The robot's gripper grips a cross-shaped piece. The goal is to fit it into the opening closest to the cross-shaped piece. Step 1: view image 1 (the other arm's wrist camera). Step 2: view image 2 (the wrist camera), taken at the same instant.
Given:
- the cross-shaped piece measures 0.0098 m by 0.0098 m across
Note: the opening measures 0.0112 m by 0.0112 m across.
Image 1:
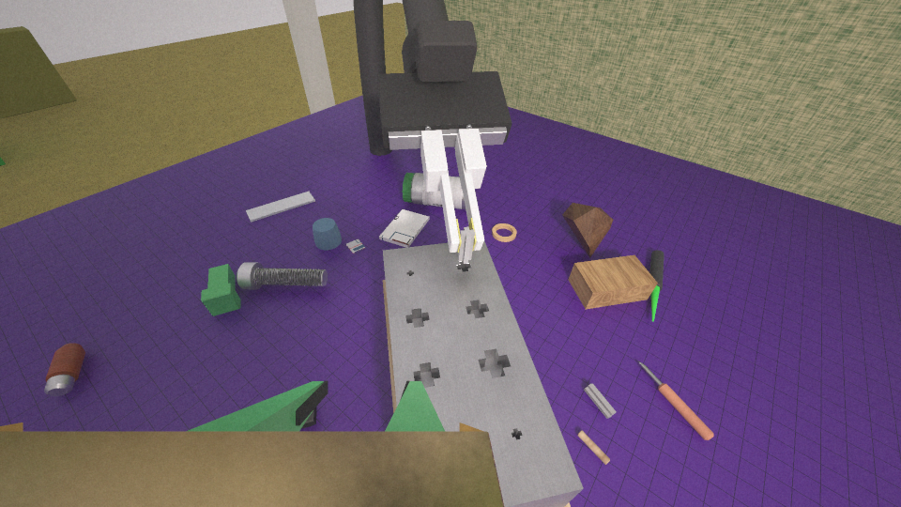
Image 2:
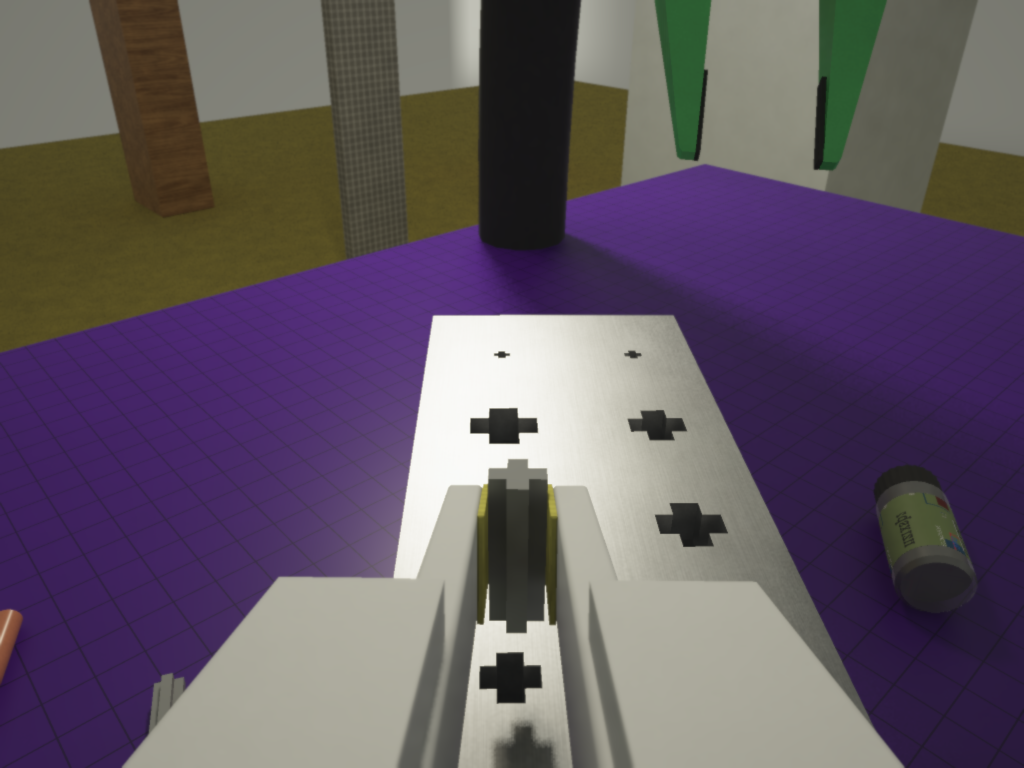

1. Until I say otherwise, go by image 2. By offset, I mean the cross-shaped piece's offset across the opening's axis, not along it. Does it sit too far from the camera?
Yes.

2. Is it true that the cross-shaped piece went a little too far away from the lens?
Yes

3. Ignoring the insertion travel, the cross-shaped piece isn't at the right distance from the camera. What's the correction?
Bring it closer to the camera.

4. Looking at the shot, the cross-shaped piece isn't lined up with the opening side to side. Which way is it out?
Right

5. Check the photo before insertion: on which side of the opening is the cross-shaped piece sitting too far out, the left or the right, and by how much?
The right, 0.9 mm

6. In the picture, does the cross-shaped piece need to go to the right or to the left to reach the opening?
It needs to go to the left.

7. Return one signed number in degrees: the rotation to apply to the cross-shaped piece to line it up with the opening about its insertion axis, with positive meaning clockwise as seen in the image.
-2

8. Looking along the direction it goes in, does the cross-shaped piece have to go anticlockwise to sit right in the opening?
Yes

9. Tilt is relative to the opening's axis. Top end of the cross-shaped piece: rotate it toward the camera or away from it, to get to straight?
Toward
